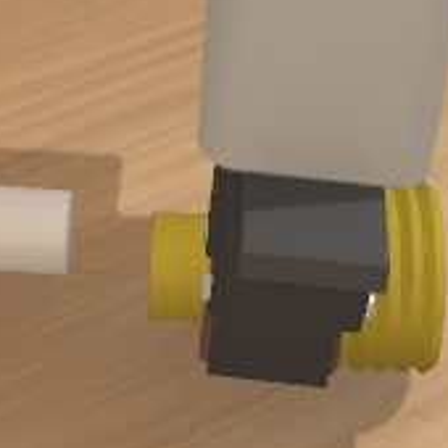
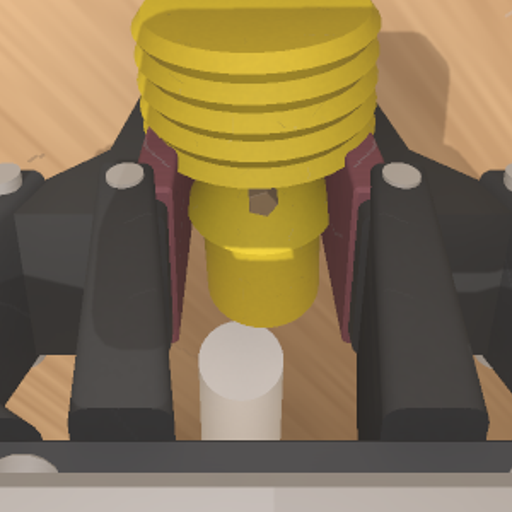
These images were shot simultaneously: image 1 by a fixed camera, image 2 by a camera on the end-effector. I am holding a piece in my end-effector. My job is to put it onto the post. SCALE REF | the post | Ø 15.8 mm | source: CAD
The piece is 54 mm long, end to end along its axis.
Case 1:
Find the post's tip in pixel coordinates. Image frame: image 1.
[68, 232]
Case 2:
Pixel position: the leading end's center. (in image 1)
[150, 265]
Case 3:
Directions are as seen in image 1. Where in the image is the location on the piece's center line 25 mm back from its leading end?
[282, 270]
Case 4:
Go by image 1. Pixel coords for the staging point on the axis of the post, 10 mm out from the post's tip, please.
[120, 236]
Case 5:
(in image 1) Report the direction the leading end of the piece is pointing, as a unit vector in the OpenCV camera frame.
[-1.00, -0.04, 0.02]
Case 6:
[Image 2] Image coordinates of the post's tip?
[241, 357]
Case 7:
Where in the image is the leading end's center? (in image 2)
[263, 279]
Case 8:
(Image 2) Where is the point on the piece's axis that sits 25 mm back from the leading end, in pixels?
[259, 165]
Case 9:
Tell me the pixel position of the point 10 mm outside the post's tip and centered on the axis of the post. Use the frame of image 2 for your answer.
[241, 319]
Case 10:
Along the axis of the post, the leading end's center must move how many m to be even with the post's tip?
0.0161 m
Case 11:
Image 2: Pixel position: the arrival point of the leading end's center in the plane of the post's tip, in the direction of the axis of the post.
[261, 342]
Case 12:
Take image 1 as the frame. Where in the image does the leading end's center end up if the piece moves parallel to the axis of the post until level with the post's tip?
[66, 259]
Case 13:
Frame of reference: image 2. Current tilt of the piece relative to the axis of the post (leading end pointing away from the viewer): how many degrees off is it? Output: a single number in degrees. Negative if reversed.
+0.3
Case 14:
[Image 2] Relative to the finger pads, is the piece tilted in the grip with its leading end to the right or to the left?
Right
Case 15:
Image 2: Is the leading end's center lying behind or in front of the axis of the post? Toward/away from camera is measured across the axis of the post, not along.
Behind
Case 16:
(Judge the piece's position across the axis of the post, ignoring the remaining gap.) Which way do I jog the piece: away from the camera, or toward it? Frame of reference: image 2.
toward
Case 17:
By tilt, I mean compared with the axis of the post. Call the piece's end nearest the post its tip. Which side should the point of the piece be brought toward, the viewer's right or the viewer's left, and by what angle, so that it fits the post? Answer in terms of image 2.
The viewer's left, 2.2°
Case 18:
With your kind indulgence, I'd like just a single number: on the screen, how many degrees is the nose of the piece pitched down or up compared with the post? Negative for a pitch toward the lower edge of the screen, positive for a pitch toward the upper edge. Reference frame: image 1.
-1.6°
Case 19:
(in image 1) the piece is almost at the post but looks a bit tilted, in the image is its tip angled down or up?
its tip is angled down.
